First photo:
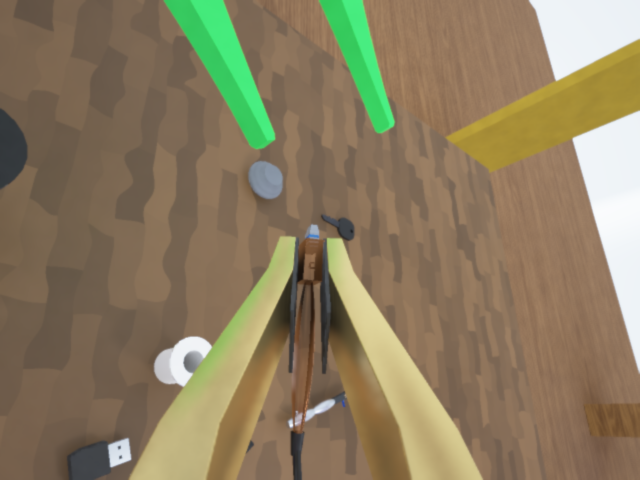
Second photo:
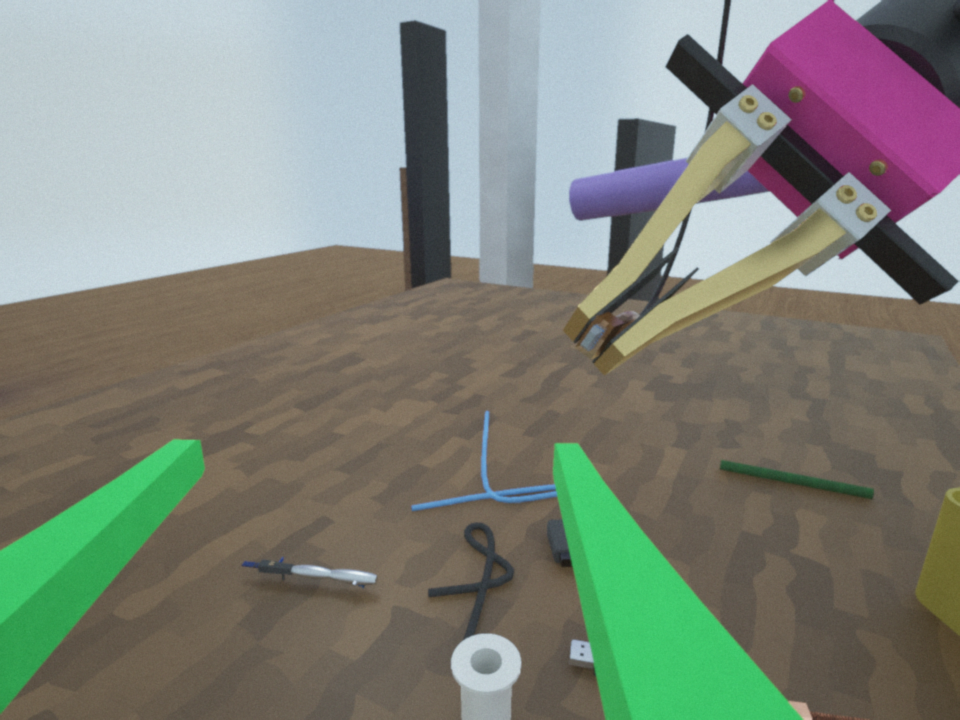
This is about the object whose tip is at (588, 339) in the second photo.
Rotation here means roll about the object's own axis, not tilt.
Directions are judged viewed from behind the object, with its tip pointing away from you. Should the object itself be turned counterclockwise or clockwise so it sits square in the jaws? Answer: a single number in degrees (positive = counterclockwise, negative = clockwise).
12
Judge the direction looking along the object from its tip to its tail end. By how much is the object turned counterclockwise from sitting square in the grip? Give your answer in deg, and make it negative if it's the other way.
12
